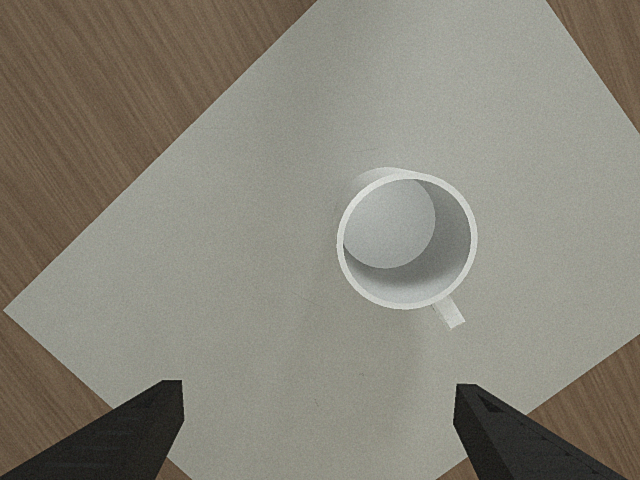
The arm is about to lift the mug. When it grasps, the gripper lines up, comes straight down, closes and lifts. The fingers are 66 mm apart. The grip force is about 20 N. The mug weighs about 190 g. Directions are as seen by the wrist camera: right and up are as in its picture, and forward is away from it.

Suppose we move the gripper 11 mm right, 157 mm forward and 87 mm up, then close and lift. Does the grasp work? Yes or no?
No

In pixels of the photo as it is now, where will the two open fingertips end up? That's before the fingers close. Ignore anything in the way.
(284, 164) and (389, 166)

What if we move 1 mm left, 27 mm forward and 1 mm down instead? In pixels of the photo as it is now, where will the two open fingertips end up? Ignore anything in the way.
(210, 368) and (422, 371)

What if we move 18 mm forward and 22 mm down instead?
(204, 453) and (433, 456)

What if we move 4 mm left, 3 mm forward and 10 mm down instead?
(171, 434) and (435, 438)

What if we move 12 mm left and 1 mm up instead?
(135, 395) and (407, 398)
